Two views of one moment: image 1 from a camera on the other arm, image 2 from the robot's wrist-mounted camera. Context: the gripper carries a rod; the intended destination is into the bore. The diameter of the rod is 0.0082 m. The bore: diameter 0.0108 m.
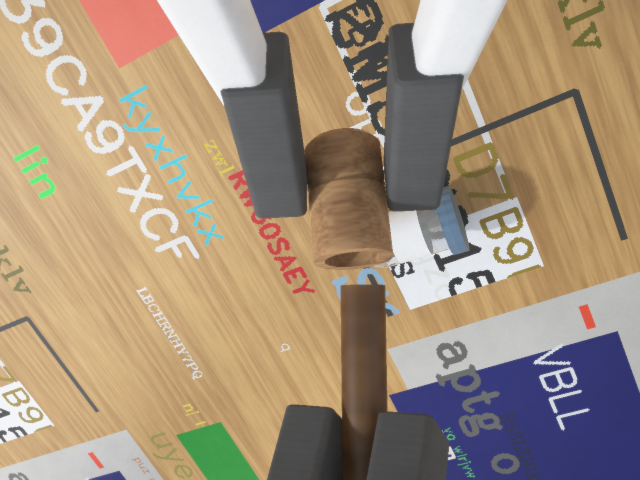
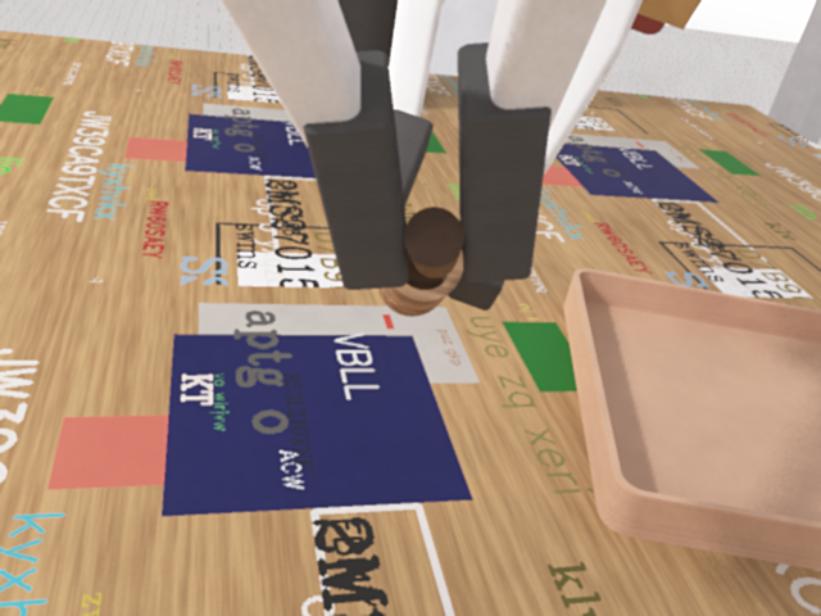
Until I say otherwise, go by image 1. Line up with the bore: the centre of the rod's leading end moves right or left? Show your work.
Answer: Tip at [362, 285], bore at [353, 259]
Gap along the axis ≈ 5.1 mm
Pushed straight in, it lands at [360, 258]
Its miss has a component of 6.7 px right
Scale that way ≈ 5.38 px/mm
Offset = 6.7 / 5.38 = 1.2 mm
Final answer: Left
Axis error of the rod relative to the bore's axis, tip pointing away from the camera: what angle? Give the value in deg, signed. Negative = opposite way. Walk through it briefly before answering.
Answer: If it were straight, the rod would be seen about 78° from end-on
It's seen about 88° from end-on
Its tail end leans 88 - 78 = 10° away from the camera, so its tip points toward the camera
Final answer: -10
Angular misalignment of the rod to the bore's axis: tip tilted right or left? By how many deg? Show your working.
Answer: Tip at [362, 285]
30 mm back along its center line: [365, 454]
If it were straight, that would be at [380, 458]
The difference has a component of 14.9 px left
At about 5.79 px/mm, that's 14.9 / 5.79 = 2.6 mm
Its tail end leans asin(2.6 / 30) = 5° that way, so its tip points right
Final answer: Right, 5 degrees
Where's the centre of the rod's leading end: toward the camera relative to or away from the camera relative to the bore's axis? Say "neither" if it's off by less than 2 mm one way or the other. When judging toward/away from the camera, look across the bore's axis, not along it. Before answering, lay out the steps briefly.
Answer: Image 1: tip at [362, 285], bore at [353, 259]
Image 2: tip at [435, 255], bore at [424, 262]
Let g be the gap along the axis, d the offset away from image 1's camera, and s the offset to the right in image 1
s ≈ 1.2 mm
In image 1 it looks 4.8 mm out along the axis: 0.97 g + 0.25 d = 4.8
In image 2 it looks 2.0 mm out along the axis: 0.23 g - 0.95 d + 0.21 s = 2.0
Solving: g = 5.1 mm, d = -0.6 mm
Final answer: neither
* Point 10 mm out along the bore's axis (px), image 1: [358, 312]
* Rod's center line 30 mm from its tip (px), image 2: [434, 241]
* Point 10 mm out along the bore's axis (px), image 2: [431, 250]
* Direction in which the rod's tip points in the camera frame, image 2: [0.04, 0.00, 1.00]
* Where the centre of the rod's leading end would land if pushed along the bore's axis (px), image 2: [431, 261]
